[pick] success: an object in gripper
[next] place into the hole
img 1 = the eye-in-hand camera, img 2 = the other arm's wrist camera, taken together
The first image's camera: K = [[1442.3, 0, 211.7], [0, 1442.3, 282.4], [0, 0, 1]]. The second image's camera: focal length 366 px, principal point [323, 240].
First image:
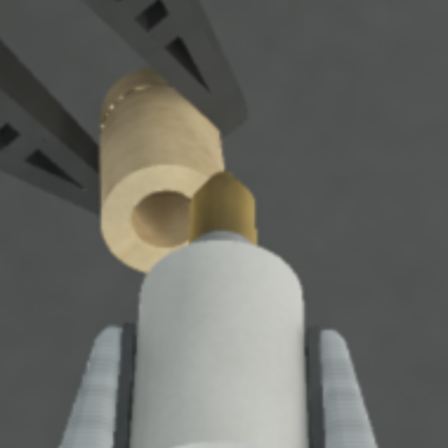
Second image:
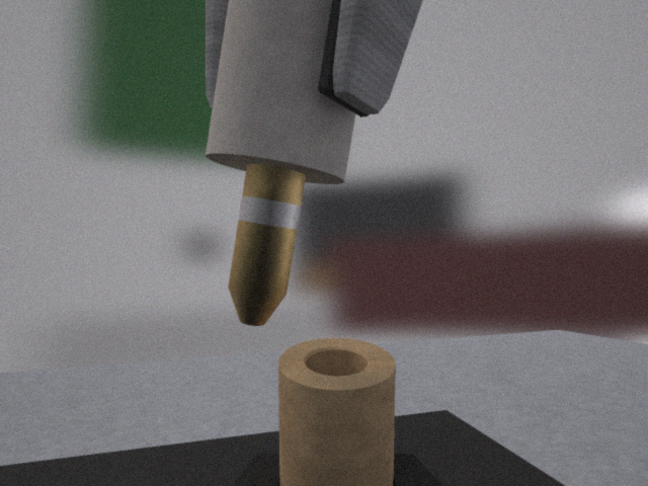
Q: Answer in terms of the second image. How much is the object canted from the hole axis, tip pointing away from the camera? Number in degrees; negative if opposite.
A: -3

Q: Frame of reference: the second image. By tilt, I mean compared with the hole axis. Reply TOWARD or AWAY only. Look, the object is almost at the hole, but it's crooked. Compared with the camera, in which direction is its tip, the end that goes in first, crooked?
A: TOWARD

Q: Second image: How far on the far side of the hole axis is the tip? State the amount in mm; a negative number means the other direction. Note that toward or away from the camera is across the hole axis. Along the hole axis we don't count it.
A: -2

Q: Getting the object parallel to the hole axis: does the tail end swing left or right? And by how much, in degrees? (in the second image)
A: Left, 10°

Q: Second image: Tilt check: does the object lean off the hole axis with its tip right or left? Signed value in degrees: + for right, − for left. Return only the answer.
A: -10

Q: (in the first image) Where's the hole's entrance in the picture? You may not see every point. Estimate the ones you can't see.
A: [166, 221]

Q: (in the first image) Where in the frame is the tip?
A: [222, 181]

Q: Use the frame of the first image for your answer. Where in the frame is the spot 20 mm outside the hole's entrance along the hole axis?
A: [174, 331]

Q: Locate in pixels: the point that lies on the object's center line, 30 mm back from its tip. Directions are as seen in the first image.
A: [219, 403]

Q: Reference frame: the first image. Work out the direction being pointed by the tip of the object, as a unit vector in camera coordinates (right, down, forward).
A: [0.01, -0.70, 0.72]

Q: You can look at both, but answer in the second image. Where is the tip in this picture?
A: [252, 321]

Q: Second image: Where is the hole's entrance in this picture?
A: [336, 359]

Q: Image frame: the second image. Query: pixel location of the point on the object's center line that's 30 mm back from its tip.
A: [295, 54]

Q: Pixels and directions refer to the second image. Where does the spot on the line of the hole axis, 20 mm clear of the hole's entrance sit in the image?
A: [337, 194]

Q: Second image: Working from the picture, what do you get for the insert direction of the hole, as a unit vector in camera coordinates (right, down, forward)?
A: [0.00, 0.99, 0.12]

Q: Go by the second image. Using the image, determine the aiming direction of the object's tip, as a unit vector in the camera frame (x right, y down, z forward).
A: [-0.16, 0.99, 0.04]

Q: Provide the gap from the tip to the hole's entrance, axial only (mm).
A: 6 mm

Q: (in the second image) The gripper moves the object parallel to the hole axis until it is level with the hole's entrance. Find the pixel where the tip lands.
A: [253, 369]

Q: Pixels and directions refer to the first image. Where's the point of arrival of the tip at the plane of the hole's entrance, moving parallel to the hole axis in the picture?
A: [219, 154]
